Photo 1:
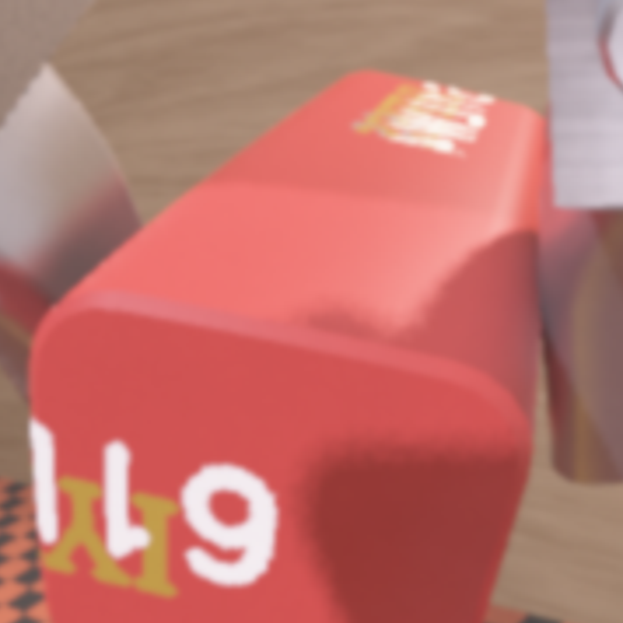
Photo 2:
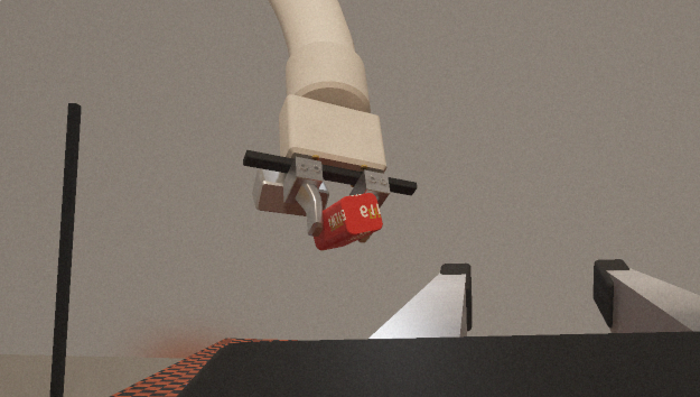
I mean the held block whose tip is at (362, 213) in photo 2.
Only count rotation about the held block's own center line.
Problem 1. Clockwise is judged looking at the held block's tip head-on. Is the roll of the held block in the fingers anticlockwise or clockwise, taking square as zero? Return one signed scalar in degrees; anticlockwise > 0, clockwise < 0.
18

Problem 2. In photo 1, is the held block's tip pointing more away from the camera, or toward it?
away

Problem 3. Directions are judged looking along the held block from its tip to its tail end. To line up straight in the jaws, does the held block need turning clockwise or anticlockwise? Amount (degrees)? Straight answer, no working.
18° clockwise

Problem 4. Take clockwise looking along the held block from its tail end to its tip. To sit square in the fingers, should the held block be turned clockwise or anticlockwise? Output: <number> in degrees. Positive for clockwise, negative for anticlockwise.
-18
